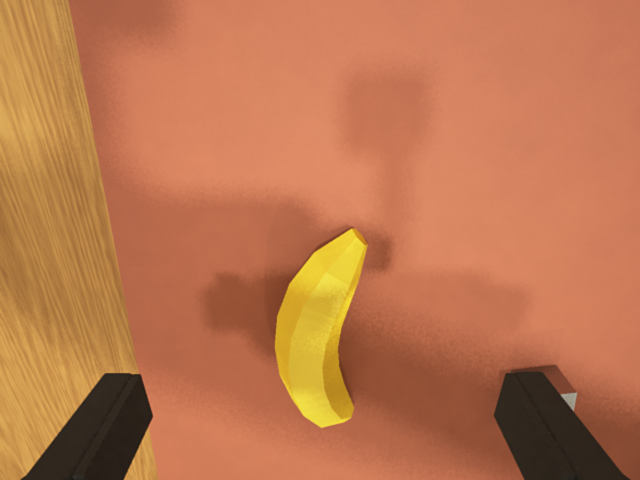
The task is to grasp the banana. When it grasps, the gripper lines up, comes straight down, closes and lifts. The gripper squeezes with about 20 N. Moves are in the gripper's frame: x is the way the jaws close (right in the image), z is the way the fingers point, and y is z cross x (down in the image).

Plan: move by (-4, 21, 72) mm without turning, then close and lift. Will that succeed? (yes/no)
yes

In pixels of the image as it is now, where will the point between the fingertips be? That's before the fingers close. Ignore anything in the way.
(313, 304)

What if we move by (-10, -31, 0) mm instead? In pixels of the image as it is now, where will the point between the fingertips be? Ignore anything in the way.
(283, 308)

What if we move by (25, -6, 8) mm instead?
(405, 358)
